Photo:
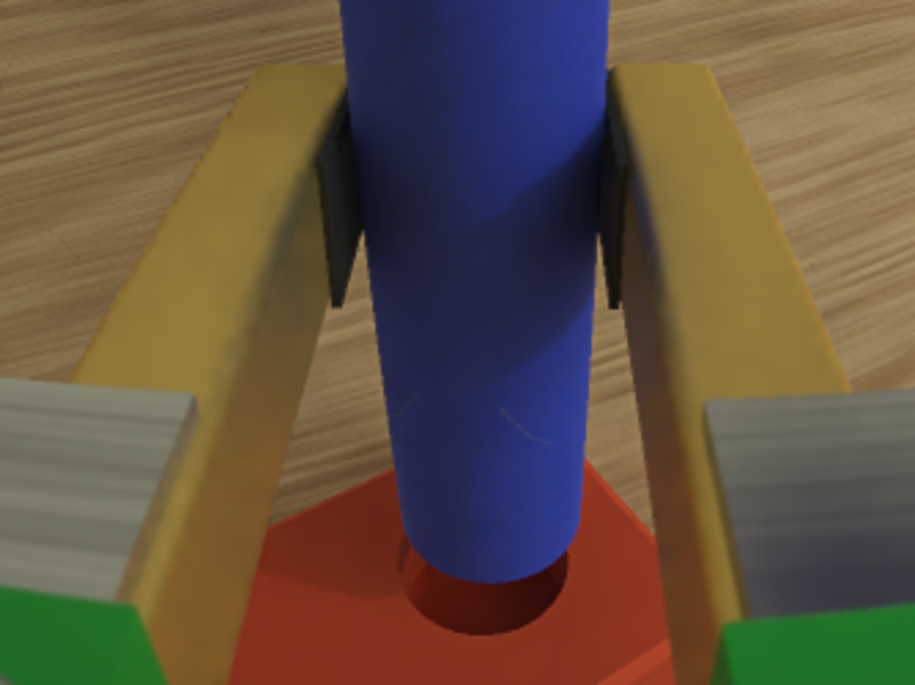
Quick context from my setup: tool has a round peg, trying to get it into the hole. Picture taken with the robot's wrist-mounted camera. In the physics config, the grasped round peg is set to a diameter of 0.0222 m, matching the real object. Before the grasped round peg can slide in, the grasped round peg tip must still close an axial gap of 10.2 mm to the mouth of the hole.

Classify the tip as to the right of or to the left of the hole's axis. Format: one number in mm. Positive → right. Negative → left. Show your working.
Tip at (491, 508), hole at (482, 560)
Gap along the axis ≈ 10.2 mm
Pushed straight in, it lands at (492, 548)
Its miss has a component of 10.5 px right
Scale that way ≈ 7.62 px/mm
Offset = 10.5 / 7.62 = 1.4 mm
Answer: 1.4

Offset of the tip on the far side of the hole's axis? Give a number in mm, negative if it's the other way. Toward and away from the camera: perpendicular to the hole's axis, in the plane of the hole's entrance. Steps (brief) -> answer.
Tip at (491, 508), hole at (482, 560)
Gap along the axis ≈ 10.2 mm
Pushed straight in, it lands at (492, 548)
Its miss has a component of 11.3 px to the far side
Scale that way ≈ 6.45 px/mm
Offset = 11.3 / 6.45 = 1.8 mm
Answer: 1.8

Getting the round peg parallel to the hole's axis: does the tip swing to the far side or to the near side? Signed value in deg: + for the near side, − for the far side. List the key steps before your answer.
If it were straight, the round peg would be seen about 32° from end-on
It's seen about 36° from end-on
Its rear end leans 36 - 32 = 4° to the far side, so its tip points to the near side
Answer: -4

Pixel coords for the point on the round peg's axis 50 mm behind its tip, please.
(479, 184)

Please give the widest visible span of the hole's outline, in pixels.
171 px

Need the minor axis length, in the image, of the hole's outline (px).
145 px

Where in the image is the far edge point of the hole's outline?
(479, 490)

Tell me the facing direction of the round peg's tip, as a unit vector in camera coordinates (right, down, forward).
[0.00, 0.85, 0.53]
